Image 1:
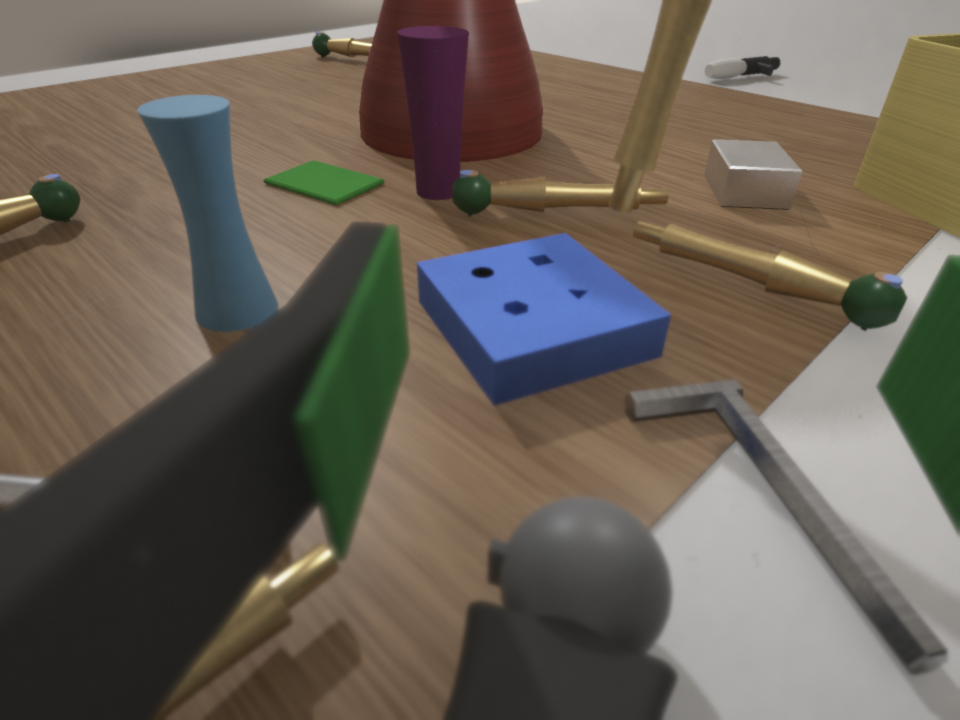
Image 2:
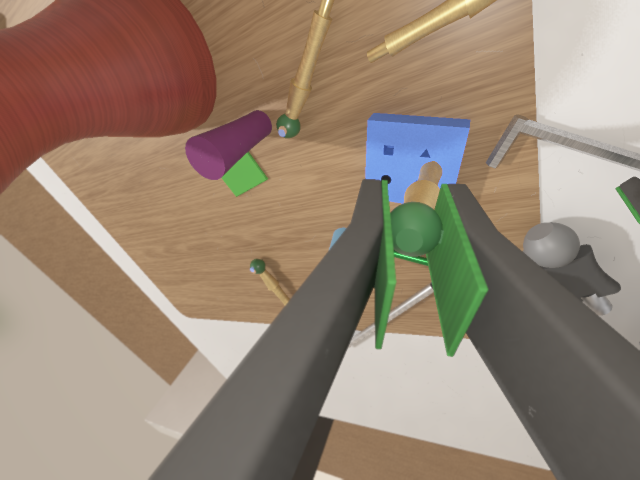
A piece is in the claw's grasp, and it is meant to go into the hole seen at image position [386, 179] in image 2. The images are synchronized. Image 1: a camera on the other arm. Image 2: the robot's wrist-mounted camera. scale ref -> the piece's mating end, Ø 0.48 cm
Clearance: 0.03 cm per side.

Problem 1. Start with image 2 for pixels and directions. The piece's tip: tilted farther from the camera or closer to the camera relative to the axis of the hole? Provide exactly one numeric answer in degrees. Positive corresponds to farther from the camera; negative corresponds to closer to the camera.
11
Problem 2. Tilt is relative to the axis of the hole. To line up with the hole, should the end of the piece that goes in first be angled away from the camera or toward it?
toward
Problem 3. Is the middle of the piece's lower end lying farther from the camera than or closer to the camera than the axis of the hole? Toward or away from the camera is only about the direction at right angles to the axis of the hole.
Closer
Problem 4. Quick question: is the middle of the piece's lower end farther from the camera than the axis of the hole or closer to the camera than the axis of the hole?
Closer
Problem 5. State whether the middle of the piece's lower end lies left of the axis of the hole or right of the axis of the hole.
Right
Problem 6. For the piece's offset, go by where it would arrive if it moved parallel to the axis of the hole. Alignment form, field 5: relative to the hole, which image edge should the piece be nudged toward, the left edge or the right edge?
Left edge
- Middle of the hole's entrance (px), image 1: [482, 272]
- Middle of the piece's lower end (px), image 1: [619, 208]
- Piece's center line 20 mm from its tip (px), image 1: [653, 105]
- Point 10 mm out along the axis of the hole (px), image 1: [483, 233]
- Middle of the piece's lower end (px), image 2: [432, 166]
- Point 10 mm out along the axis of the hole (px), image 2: [381, 189]
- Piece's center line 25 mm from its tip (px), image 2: [427, 184]
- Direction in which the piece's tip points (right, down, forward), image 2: [0.37, -0.44, 0.82]
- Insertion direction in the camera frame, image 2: [0.37, -0.60, 0.71]
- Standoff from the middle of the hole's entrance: 21.2 mm
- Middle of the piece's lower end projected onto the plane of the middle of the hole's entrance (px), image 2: [438, 146]
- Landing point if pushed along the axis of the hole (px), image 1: [606, 299]
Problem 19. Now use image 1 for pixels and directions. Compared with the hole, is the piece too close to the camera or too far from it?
Too close
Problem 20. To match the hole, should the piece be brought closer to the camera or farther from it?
Farther
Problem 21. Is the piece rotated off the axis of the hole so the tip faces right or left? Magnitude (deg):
10° left
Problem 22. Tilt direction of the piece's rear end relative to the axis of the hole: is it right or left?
Right
